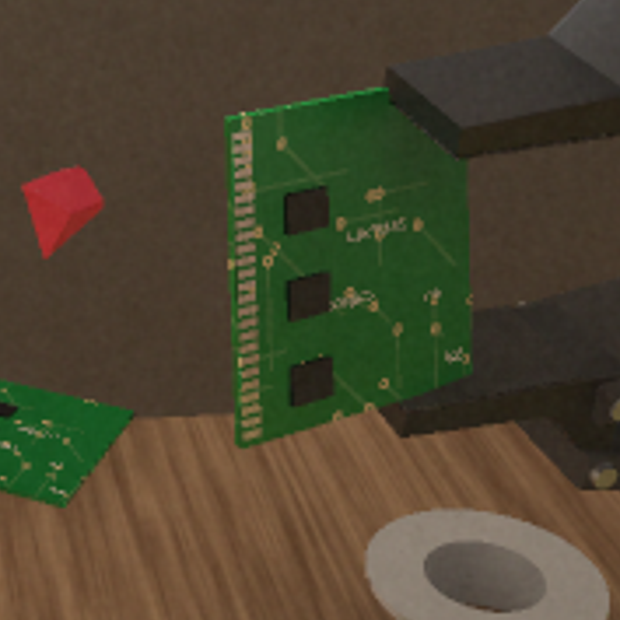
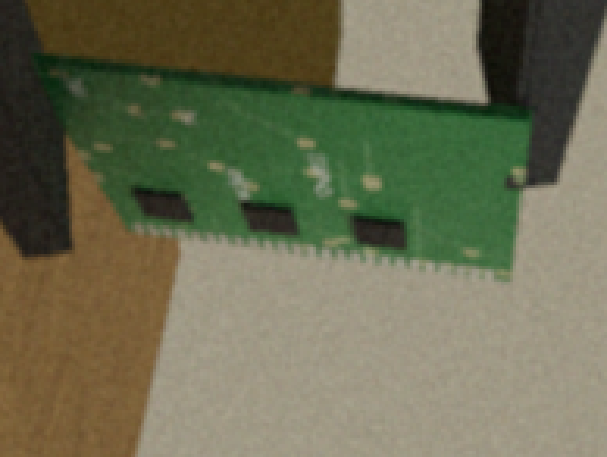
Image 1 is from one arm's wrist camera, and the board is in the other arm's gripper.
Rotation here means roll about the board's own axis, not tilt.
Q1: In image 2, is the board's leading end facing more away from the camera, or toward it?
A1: Away
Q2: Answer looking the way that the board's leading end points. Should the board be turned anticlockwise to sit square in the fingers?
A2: Yes
